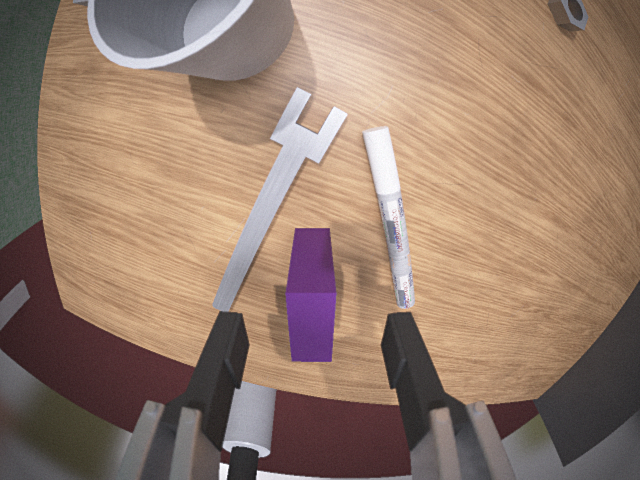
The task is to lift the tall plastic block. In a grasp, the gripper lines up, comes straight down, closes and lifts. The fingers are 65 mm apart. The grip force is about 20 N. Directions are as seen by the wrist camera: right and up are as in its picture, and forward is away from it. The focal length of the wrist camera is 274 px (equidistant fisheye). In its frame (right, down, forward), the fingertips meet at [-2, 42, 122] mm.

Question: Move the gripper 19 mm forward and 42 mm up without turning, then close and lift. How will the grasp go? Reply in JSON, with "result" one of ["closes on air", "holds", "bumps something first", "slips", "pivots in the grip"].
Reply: {"result": "closes on air"}
